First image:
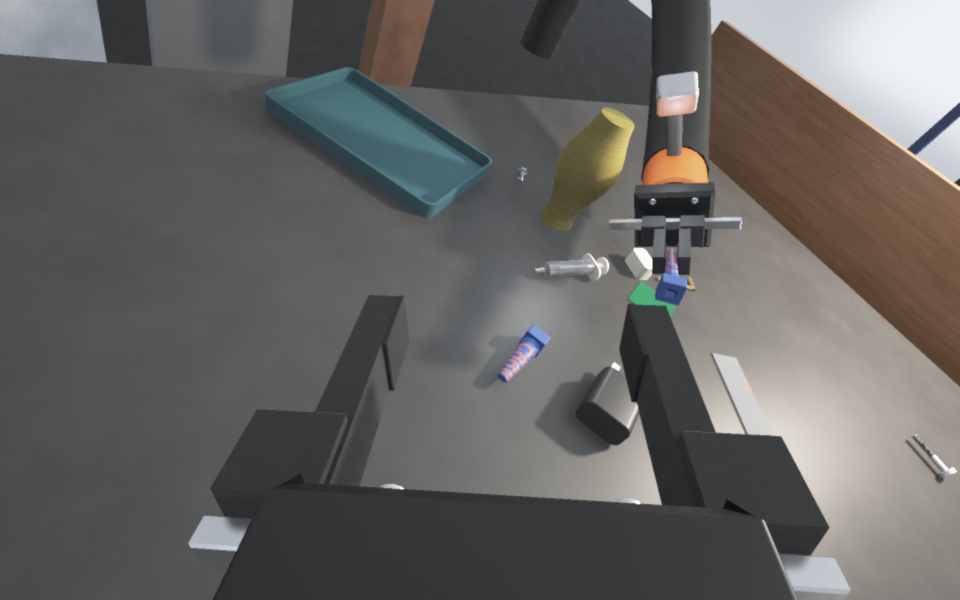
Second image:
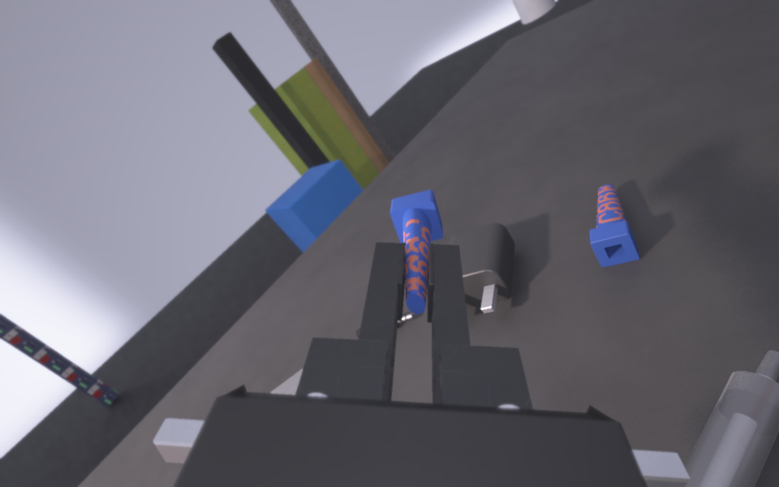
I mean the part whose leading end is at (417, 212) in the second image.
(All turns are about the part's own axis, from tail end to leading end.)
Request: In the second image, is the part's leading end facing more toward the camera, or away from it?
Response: Away
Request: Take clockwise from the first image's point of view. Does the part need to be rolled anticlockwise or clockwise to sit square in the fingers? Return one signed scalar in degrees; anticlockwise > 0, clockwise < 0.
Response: 17
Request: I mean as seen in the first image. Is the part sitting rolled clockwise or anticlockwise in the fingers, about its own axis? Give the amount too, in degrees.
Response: Clockwise, 17°
